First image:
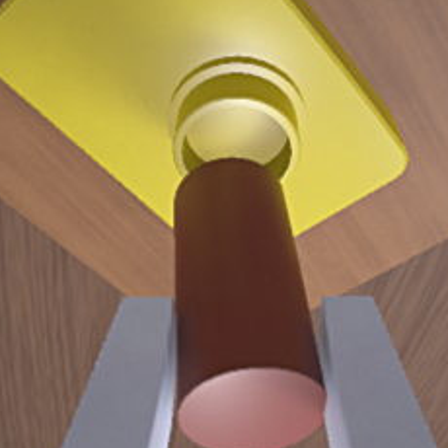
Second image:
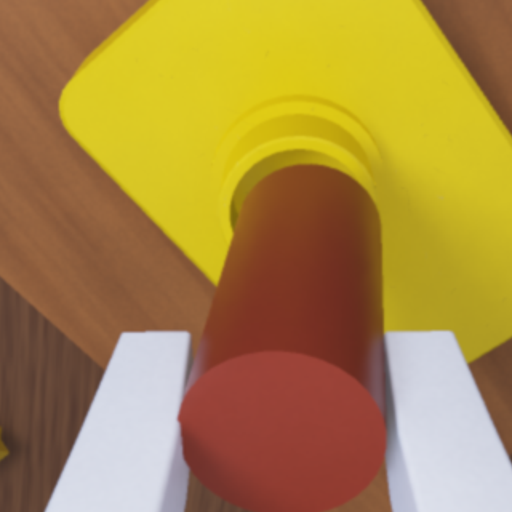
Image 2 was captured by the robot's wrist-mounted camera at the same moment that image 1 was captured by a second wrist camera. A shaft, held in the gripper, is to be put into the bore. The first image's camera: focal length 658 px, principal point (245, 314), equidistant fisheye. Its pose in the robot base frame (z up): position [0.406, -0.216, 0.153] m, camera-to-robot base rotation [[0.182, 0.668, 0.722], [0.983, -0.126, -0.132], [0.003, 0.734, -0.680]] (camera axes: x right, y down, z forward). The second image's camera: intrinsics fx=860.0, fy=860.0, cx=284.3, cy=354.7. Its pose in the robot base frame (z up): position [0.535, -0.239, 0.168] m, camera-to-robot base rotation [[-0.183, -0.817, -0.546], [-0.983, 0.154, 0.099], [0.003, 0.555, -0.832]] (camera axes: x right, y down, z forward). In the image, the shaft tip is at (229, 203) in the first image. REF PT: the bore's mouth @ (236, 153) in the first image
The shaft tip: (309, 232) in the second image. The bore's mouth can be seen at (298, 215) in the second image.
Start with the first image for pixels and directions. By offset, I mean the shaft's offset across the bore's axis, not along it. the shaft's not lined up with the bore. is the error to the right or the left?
to the left
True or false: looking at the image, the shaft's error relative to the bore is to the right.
False
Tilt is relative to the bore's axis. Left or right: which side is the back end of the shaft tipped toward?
Right
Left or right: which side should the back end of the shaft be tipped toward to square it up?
Left
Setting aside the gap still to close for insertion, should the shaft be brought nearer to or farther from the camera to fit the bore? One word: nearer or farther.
nearer
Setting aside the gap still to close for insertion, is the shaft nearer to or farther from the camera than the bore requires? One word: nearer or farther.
farther
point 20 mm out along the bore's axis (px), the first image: (235, 215)
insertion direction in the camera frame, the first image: [0.00, -0.73, 0.68]
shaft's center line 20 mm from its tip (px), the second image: (299, 300)
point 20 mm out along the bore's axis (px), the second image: (300, 275)
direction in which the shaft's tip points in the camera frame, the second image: [0.08, -0.55, 0.83]
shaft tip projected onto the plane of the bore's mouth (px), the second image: (307, 197)
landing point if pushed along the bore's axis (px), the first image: (230, 165)
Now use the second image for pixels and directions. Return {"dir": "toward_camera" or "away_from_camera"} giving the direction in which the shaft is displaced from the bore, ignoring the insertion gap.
{"dir": "toward_camera"}
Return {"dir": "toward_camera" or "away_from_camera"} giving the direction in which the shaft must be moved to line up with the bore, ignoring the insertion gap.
{"dir": "away_from_camera"}
